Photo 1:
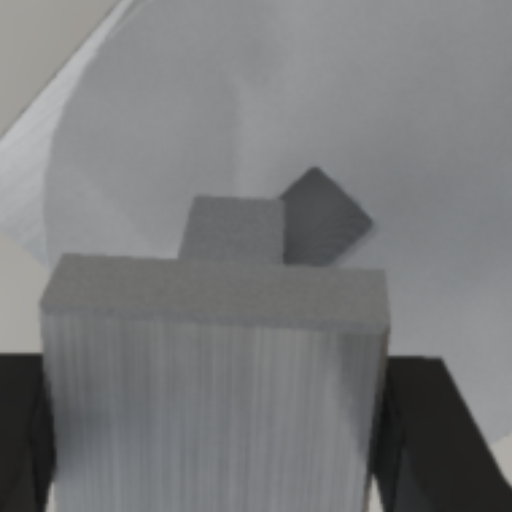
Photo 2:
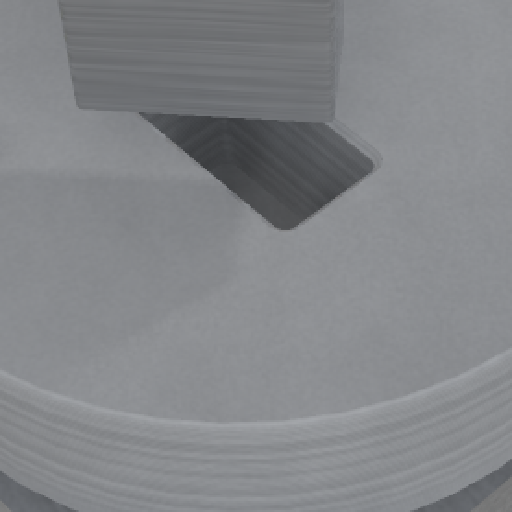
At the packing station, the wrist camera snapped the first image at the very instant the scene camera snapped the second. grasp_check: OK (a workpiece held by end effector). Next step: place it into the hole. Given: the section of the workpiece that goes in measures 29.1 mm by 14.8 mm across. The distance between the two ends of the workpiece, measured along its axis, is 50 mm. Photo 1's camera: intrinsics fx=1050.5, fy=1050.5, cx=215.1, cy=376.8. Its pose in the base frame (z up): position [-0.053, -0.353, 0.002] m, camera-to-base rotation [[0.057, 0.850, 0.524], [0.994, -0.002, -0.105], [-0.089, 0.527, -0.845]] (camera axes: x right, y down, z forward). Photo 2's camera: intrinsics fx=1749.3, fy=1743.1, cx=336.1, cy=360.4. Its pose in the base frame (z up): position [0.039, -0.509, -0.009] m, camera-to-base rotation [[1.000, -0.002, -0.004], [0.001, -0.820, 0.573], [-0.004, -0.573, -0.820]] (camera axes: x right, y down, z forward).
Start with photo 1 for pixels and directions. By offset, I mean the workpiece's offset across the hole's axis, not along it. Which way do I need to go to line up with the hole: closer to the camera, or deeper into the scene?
Deeper into the scene.

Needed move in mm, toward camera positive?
-2.2 mm

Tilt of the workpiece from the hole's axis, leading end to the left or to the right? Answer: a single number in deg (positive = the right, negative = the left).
0

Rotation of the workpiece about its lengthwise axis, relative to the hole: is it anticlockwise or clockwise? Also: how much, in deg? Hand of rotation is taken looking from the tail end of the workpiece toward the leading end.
42° anticlockwise

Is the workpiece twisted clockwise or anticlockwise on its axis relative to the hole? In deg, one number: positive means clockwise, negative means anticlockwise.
-42

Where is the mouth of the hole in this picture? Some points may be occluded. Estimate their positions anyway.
[284, 251]

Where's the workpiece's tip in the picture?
[236, 280]

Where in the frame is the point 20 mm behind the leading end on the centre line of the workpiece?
[227, 341]

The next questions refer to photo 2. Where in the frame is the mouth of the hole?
[249, 127]

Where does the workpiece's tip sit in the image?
[211, 68]

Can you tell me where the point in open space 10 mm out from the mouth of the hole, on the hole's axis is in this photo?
[245, 70]

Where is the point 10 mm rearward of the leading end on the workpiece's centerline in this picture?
[206, 3]

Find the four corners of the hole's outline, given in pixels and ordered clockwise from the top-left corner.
[123, 95], [217, 34], [379, 160], [284, 229]

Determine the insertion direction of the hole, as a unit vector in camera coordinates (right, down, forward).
[0.00, 0.57, 0.82]

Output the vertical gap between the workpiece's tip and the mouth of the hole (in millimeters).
17.8

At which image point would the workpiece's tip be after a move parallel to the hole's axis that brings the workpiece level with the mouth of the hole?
[220, 171]

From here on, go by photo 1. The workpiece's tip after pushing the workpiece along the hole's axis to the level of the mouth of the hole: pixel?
[243, 235]

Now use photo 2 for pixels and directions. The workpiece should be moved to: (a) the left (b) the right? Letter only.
b

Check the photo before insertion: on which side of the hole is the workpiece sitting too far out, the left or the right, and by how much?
The left, 3.9 mm
